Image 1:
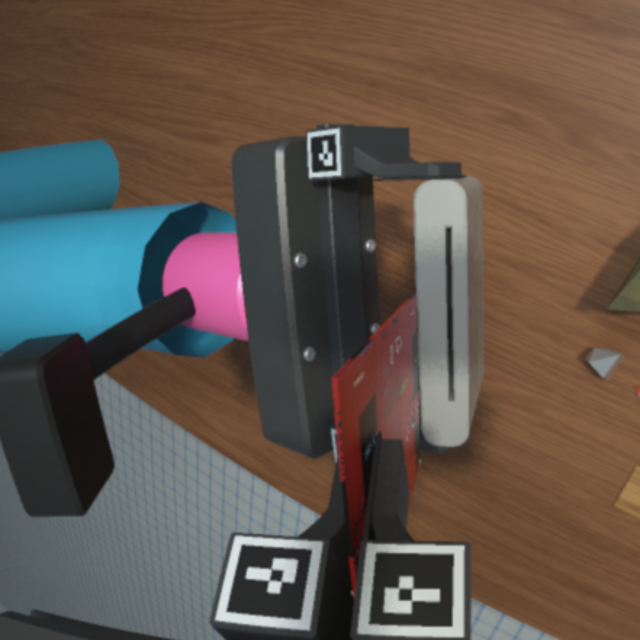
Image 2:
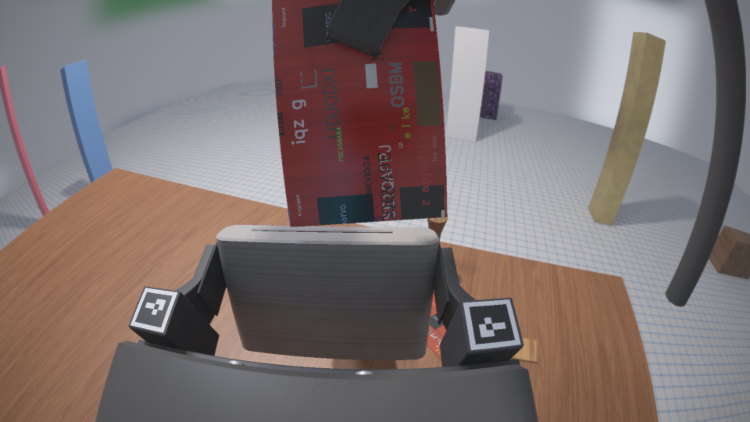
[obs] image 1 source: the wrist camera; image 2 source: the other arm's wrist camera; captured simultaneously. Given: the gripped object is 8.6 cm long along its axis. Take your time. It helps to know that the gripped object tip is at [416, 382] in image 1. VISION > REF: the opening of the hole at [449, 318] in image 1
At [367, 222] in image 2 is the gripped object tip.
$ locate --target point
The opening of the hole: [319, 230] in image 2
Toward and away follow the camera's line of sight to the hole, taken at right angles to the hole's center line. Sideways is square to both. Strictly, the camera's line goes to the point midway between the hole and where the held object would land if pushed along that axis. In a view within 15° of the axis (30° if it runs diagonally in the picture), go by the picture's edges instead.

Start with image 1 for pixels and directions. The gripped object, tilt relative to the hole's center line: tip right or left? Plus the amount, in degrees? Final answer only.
Left, 1 deg
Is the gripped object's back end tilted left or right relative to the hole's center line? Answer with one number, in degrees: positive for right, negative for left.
1
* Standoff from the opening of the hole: 7.1 mm
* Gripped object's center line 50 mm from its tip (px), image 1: [386, 448]
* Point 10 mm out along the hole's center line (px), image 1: [444, 327]
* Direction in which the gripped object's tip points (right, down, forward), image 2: [0.07, 0.97, 0.25]
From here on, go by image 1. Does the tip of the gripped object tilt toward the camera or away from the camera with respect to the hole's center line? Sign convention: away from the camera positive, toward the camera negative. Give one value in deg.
6
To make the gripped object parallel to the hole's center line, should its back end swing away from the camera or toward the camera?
Away
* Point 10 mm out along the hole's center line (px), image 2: [318, 205]
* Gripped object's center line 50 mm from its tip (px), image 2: [356, 71]
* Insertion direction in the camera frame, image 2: [-0.01, 0.95, 0.31]
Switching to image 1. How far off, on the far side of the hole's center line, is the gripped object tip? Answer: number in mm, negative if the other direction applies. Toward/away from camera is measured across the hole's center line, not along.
20.7
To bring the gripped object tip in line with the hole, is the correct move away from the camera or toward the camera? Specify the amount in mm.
Toward, 20.7 mm
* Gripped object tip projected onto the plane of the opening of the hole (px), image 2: [367, 241]
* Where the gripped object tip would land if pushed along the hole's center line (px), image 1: [421, 374]
